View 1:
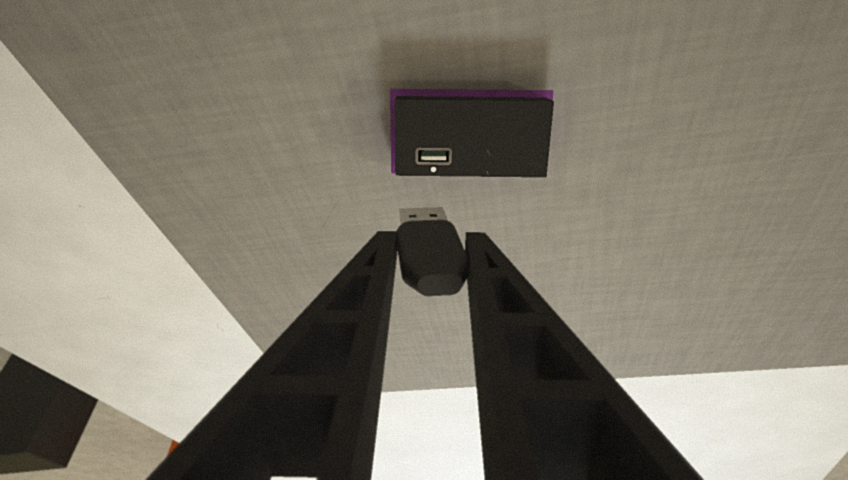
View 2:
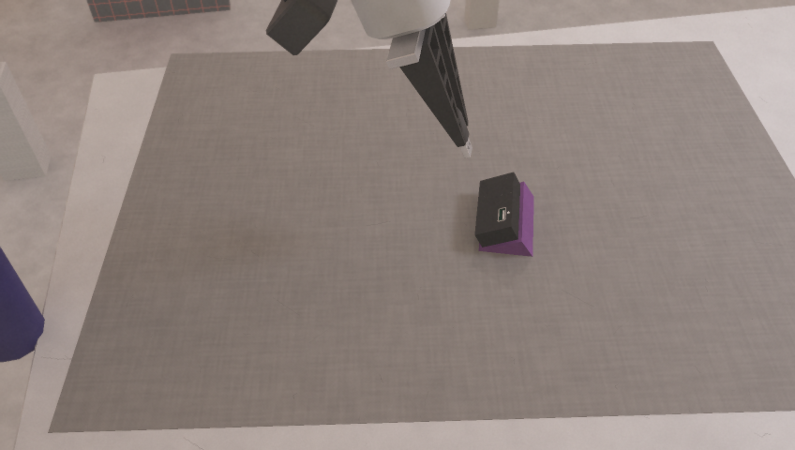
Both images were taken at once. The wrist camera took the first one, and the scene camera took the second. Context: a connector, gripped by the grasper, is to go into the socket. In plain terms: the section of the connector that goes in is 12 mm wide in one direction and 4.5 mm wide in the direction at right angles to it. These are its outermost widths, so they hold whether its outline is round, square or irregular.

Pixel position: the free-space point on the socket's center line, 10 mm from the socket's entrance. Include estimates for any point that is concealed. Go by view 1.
(433, 161)
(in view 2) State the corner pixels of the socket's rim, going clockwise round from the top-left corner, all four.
(499, 209), (505, 207), (504, 219), (498, 220)
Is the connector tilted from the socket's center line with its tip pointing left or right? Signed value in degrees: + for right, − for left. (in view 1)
-7.7
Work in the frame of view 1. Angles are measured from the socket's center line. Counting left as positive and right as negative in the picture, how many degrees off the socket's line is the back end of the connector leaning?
-7.7°
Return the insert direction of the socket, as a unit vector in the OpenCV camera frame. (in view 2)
[0.46, 0.65, 0.61]
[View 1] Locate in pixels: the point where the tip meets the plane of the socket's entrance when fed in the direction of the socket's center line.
(424, 160)
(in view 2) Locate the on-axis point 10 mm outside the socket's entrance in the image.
(497, 205)
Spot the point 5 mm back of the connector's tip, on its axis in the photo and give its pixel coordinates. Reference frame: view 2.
(466, 147)
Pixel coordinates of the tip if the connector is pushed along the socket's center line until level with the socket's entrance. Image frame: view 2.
(504, 217)
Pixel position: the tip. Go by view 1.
(420, 215)
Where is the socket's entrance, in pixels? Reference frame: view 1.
(433, 156)
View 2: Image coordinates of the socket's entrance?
(502, 214)
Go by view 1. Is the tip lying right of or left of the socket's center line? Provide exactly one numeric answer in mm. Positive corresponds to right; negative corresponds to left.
-3.5
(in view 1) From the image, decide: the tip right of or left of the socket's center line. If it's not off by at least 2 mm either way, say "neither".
left
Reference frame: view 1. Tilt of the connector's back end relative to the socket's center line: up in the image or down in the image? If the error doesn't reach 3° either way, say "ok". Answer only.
down
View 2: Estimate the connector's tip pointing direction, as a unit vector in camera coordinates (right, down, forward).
[0.36, 0.76, 0.55]
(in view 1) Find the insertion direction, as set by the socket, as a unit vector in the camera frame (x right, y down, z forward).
[0.02, -0.36, 0.93]
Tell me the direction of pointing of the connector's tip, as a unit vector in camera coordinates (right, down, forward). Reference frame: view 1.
[-0.12, -0.44, 0.89]
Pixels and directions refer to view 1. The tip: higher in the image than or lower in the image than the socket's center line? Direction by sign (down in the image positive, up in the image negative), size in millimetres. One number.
1.7
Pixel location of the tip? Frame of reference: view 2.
(468, 153)
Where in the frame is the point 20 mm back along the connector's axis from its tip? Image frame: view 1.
(430, 249)
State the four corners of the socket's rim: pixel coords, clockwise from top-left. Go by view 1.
(418, 150), (449, 150), (449, 162), (418, 162)
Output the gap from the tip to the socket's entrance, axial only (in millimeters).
67.9
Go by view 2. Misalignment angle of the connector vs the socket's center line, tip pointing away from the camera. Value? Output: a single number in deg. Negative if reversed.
-5.4
